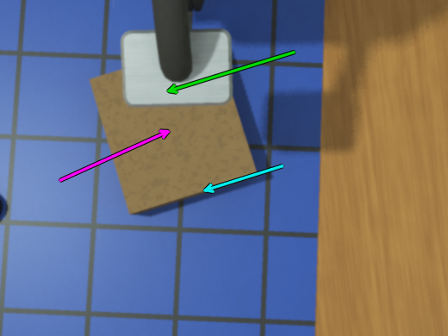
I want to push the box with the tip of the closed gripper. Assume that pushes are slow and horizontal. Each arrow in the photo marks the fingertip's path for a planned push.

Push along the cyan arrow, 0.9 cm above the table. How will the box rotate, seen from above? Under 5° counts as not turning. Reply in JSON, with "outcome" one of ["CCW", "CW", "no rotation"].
{"outcome": "CW"}
